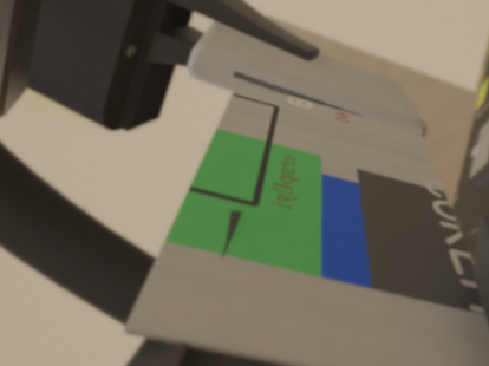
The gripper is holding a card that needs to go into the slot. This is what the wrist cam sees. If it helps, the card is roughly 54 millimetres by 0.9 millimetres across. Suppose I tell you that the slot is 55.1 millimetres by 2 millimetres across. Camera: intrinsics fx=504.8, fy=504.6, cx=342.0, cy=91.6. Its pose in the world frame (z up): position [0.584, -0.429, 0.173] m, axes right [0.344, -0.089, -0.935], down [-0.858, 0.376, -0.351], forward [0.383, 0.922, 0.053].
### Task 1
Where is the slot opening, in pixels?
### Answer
[312, 101]

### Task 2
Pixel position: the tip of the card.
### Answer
[331, 108]

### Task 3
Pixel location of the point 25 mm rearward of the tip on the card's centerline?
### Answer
[332, 149]

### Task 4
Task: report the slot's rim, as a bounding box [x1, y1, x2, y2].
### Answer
[234, 72, 385, 129]

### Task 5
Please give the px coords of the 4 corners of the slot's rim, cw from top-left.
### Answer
[236, 72], [385, 124], [382, 129], [234, 77]

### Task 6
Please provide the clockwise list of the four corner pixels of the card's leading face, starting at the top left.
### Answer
[243, 82], [415, 130], [414, 133], [242, 85]

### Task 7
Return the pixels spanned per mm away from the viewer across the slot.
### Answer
2.7

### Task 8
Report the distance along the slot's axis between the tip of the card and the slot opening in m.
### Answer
0.0284 m

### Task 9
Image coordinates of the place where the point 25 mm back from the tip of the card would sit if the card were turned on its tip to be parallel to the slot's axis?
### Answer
[338, 146]

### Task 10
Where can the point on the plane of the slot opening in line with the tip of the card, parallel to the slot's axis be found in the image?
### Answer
[325, 78]

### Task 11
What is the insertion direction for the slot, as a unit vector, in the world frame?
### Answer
[0.61, 0.75, 0.25]

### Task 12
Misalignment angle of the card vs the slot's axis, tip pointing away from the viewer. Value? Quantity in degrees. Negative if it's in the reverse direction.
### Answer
-1

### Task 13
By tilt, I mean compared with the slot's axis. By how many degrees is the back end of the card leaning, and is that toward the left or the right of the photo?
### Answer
3°, toward the left.

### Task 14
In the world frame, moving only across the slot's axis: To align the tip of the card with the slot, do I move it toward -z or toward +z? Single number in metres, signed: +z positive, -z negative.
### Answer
0.0017

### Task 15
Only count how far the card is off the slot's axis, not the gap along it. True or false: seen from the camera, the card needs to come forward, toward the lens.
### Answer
False

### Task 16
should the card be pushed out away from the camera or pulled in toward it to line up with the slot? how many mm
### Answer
pushed out away from the camera, 7.6 mm

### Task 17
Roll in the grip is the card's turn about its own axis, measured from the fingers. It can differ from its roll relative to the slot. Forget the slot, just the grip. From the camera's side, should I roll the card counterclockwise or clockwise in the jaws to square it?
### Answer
counterclockwise

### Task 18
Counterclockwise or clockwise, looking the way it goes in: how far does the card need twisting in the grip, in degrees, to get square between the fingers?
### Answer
counterclockwise, 18 degrees

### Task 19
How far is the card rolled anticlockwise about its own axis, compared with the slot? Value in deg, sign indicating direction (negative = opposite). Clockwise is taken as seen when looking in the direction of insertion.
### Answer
5

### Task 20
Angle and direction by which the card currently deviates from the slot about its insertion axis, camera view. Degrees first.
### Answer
5° counterclockwise

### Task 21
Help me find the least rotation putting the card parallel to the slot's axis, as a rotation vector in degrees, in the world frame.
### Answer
[1, -2, 3]

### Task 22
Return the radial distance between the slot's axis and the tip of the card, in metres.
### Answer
0.0094
